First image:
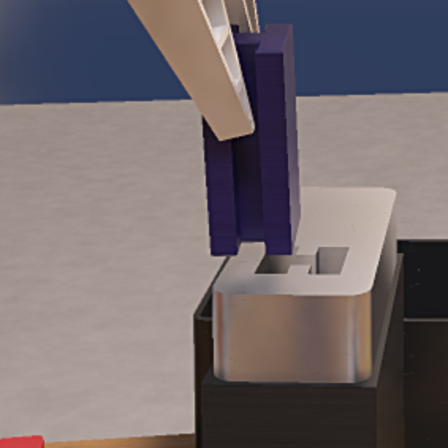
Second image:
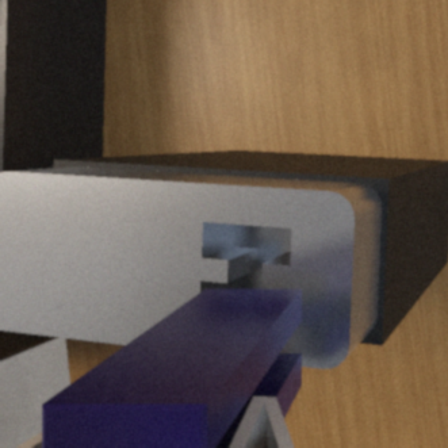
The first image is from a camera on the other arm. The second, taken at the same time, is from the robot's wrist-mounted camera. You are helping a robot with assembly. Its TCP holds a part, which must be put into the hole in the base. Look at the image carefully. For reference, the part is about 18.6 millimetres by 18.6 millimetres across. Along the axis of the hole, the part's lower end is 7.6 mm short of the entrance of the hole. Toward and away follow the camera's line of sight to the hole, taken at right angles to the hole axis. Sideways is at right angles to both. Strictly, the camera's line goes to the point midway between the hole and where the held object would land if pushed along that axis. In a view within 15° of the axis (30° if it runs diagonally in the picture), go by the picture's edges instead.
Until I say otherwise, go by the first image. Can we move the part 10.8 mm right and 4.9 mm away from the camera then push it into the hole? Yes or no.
No. Tilt the part's rear end 11 deg away from the camera, pivoting on its tip. Turn it 2 deg clockwise, as seen from its rear end. Then make that move, and push it straight in.
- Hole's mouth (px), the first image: [303, 259]
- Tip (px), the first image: [257, 237]
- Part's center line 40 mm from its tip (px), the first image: [248, 77]
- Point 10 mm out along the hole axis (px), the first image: [302, 219]
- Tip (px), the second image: [254, 335]
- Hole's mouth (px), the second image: [244, 273]
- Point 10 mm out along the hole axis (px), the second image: [218, 285]
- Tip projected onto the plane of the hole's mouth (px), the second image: [272, 323]
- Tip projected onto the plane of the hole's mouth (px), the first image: [257, 268]
